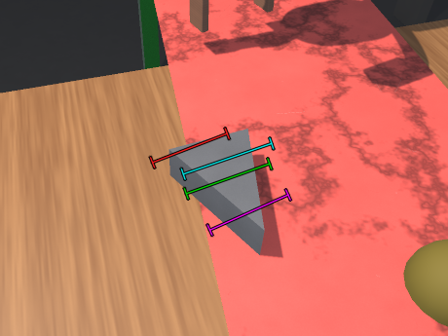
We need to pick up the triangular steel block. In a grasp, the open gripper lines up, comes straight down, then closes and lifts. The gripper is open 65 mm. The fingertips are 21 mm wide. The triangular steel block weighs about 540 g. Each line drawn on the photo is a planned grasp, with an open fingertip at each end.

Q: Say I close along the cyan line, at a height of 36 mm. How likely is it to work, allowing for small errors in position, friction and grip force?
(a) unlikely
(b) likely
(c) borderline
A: a
